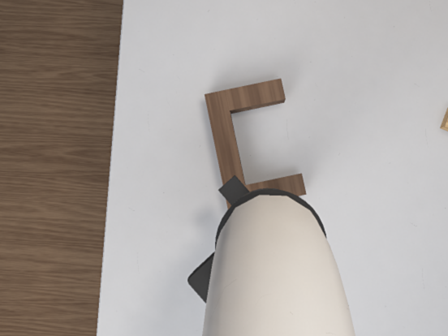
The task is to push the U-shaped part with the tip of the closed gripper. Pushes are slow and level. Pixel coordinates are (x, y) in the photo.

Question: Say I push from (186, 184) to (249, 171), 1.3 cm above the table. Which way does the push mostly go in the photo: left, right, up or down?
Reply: right

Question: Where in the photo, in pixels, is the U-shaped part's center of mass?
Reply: (246, 146)

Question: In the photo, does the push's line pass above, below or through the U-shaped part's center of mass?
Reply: Below it

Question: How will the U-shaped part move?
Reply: It slides, and turns counterclockwise by about 20° (seen from above).
